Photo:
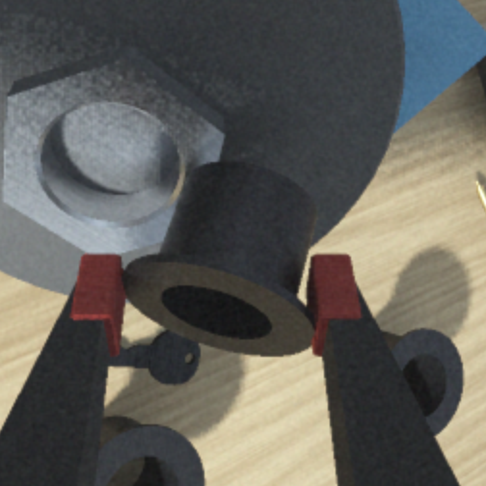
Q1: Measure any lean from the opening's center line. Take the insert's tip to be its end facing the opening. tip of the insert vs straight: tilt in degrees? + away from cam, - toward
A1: -24°

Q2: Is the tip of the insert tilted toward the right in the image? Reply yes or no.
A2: yes

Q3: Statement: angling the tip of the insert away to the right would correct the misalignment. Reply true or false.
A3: false

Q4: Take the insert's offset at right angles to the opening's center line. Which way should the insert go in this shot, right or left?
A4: It should go left.

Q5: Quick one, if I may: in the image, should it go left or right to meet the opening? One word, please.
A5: left
